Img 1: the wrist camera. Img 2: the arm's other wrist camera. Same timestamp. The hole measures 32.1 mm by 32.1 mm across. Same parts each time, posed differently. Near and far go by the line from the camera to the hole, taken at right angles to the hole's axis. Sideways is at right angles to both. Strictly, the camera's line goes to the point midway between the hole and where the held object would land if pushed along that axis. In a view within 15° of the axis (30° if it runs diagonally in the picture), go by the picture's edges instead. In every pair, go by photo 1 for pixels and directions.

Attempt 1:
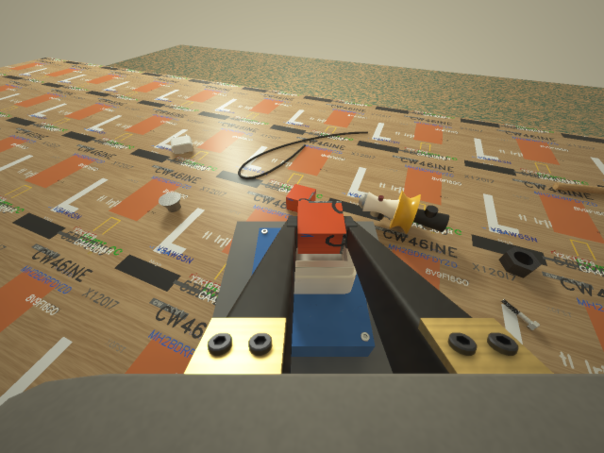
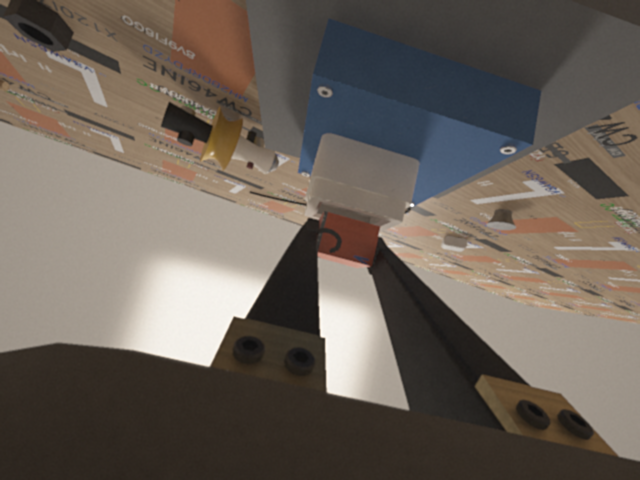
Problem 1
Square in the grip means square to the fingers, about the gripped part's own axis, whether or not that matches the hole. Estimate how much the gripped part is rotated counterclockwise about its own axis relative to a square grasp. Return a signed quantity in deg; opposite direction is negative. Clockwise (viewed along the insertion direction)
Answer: 0

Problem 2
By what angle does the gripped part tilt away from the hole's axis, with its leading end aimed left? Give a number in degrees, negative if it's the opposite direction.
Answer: 0

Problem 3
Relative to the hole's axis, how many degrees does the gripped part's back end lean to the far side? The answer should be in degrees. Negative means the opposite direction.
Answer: 0

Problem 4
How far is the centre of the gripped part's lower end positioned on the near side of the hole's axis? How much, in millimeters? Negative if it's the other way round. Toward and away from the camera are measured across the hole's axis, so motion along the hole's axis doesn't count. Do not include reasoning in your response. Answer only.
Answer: 0

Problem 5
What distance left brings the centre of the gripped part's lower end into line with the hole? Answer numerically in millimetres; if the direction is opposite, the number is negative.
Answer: 0

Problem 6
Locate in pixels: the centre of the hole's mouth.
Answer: (318, 239)

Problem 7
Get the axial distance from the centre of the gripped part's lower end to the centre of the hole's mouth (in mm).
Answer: 3 mm

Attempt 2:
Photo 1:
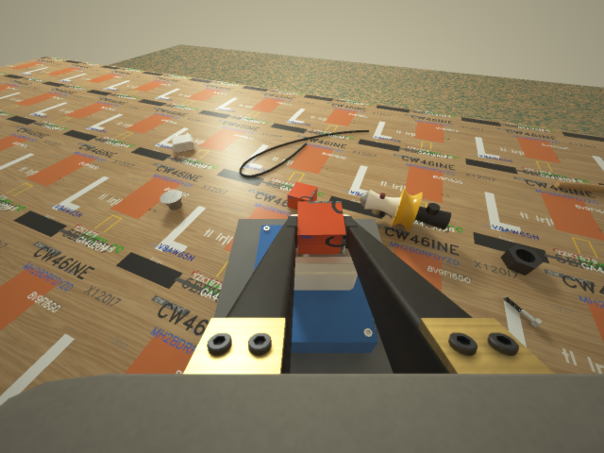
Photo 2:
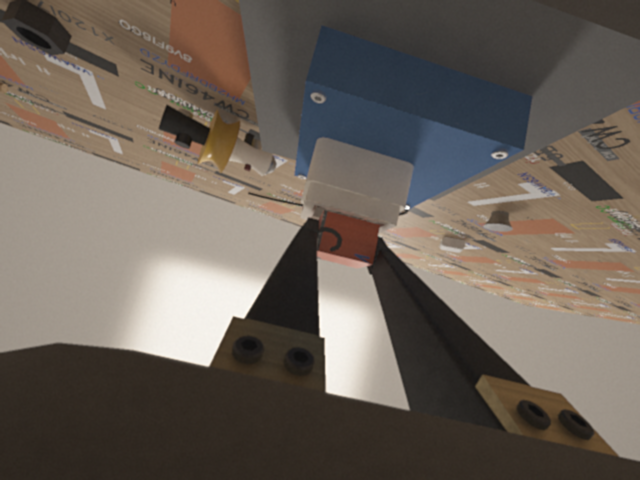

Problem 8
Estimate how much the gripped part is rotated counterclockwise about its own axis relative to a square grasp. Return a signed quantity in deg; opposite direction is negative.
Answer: 0

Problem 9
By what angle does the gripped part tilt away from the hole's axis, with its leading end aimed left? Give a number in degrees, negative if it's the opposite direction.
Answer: -1

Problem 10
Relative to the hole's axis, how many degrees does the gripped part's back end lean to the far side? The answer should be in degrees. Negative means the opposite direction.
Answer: -2

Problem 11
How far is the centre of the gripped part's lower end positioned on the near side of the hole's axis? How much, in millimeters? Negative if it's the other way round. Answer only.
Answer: +2

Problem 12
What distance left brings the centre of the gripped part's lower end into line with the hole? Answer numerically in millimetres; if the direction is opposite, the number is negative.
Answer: -1

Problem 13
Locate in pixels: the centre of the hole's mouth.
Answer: (321, 236)

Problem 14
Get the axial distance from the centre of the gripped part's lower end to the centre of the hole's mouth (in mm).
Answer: 1 mm

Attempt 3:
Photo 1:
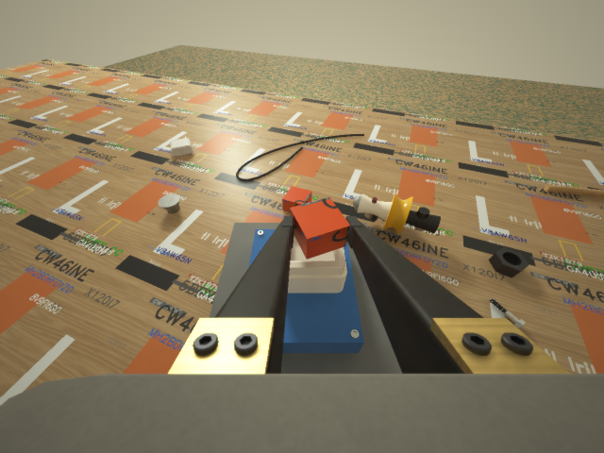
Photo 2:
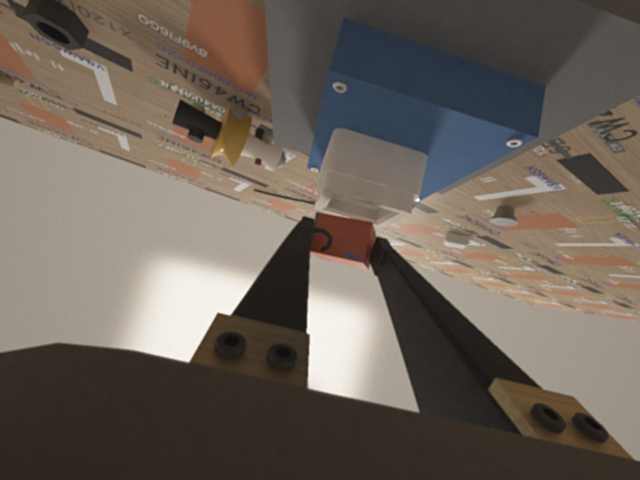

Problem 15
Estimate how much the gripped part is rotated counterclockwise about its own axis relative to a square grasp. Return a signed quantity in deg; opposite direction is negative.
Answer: +22

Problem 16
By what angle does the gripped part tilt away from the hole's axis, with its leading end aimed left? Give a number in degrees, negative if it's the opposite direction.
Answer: 0

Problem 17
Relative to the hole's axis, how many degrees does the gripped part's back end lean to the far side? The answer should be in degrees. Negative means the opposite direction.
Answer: 0

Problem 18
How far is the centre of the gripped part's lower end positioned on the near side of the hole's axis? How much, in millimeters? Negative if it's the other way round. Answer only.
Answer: +4

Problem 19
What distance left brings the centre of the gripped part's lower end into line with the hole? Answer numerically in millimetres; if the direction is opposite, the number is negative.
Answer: +4

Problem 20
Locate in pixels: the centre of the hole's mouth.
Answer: (311, 241)

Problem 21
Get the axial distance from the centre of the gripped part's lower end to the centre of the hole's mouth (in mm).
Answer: 9 mm

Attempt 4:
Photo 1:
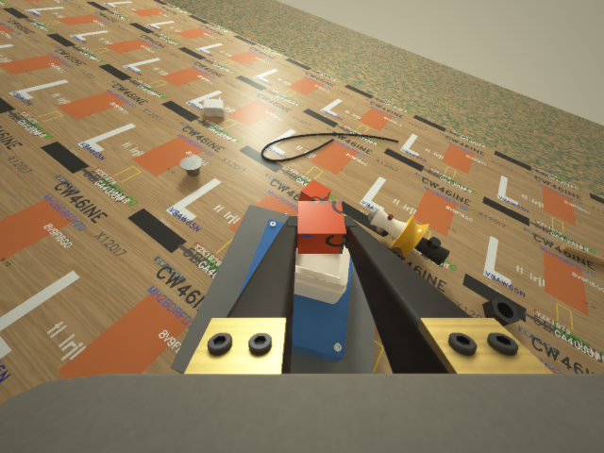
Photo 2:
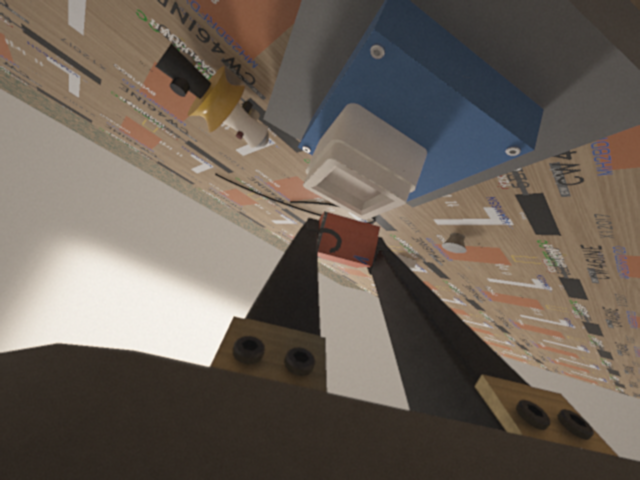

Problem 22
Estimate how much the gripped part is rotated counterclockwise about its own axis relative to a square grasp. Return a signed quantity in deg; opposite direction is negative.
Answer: 0

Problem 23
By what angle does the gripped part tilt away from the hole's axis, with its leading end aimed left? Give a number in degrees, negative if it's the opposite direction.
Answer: -10

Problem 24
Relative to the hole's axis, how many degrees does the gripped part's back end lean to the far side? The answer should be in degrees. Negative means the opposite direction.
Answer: +3

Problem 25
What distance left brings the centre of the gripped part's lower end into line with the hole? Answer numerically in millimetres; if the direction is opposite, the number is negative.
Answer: -4

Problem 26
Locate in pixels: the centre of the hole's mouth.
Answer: (320, 250)

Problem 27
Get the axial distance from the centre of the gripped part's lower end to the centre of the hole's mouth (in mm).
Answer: 16 mm
